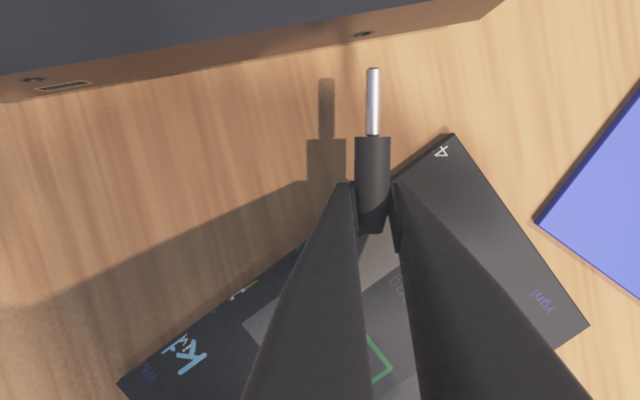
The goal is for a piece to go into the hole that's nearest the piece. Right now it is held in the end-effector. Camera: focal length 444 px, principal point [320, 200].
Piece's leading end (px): [373, 68]

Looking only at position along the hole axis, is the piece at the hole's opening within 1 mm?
No
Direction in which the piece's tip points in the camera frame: [0.00, -0.99, -0.14]
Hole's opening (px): [362, 34]
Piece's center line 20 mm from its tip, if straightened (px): [384, 143]
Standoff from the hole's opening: 9.1 mm
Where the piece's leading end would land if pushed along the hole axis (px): [368, 32]
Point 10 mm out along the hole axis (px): [368, 72]
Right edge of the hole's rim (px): [370, 32]

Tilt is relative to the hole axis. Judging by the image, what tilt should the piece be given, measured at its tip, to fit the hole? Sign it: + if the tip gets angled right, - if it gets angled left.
-9°

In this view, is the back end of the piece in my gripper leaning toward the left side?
Yes

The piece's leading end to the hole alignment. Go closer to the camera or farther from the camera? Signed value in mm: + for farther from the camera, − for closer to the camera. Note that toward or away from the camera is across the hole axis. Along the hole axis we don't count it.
0.1
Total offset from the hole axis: 1.6 mm
